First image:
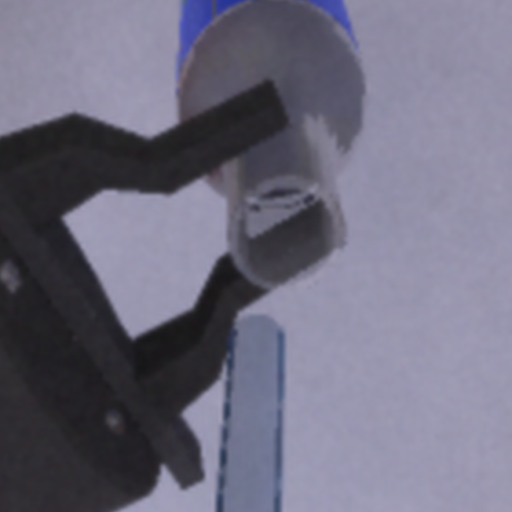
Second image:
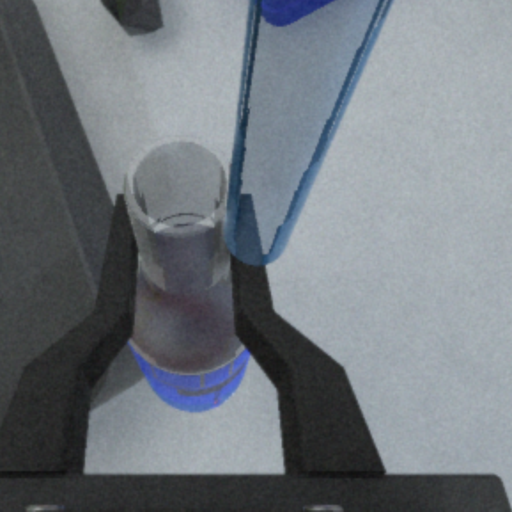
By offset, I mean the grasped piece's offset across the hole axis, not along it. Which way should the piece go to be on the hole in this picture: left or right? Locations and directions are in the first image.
right

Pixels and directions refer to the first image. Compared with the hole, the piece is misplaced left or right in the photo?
Left

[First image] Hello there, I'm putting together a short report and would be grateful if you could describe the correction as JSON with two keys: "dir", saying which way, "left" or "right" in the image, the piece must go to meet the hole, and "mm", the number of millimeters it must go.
{"dir": "right", "mm": 6.4}

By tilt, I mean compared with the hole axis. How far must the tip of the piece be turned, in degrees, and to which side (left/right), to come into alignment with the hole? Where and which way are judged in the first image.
3.6 degrees, left

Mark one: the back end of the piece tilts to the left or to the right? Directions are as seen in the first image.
left

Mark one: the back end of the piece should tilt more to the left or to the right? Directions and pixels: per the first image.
right

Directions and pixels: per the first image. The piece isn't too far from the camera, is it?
Yes, it is.

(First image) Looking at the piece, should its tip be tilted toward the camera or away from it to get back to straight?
away
